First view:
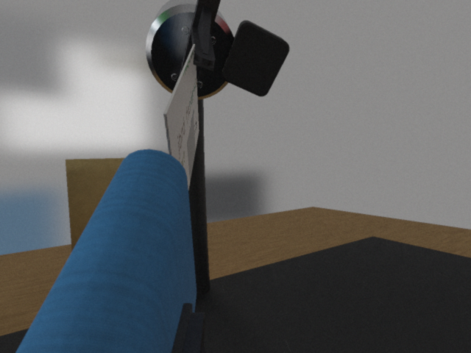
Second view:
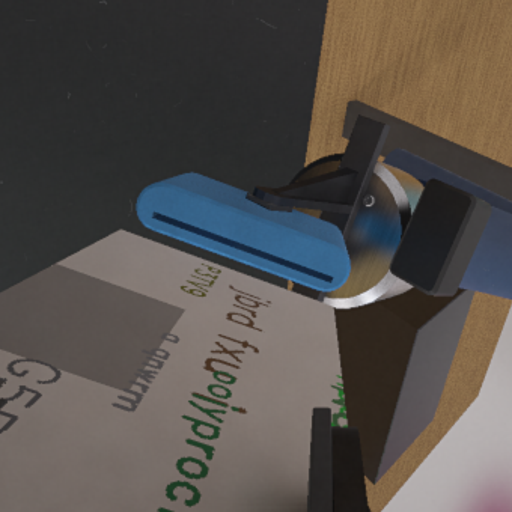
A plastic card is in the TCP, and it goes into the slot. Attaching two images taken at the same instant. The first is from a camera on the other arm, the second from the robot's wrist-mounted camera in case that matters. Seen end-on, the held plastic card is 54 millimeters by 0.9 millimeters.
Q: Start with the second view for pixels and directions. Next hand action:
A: It's lined up and straight, so push it straight in.
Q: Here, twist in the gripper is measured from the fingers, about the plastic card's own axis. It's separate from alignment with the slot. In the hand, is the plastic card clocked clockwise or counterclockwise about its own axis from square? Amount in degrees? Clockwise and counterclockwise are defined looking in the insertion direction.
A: Clockwise, 18.1°
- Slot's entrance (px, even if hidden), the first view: (158,241)
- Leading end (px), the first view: (173,183)
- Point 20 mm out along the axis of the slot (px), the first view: (171,193)
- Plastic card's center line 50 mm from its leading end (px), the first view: (189,119)
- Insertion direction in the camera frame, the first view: [0.01, 0.63, -0.78]
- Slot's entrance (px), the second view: (243,247)
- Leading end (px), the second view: (228,270)
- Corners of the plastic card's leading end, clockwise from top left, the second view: (126,231), (328,304), (326,307), (125,234)
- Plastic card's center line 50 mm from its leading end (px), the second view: (174,361)
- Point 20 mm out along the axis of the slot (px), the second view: (233,264)
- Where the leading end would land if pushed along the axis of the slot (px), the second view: (242,247)
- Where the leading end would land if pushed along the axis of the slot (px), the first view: (158,242)
